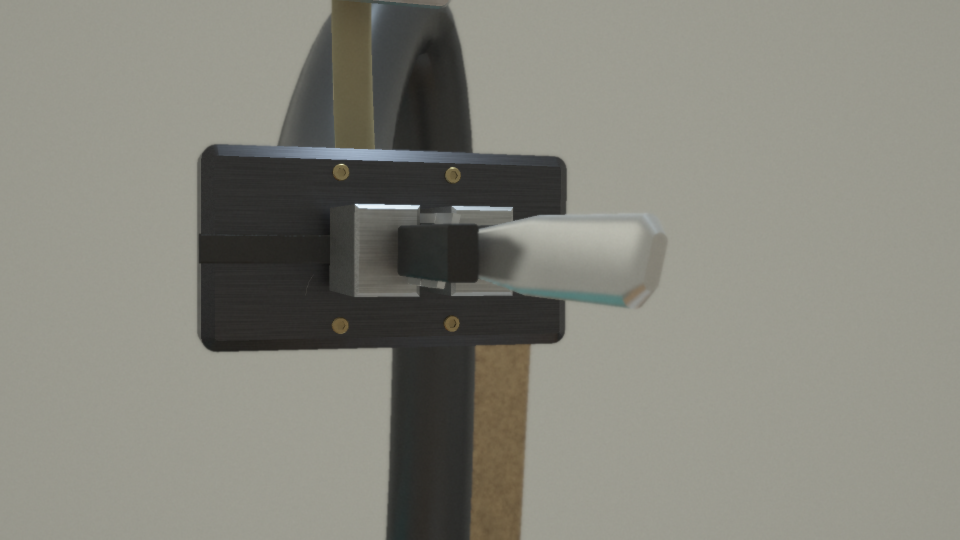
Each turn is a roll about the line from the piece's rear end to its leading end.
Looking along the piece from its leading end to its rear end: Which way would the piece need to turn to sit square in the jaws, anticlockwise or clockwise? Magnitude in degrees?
Anticlockwise, 13 degrees

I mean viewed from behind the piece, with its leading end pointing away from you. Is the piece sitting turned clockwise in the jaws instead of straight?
No
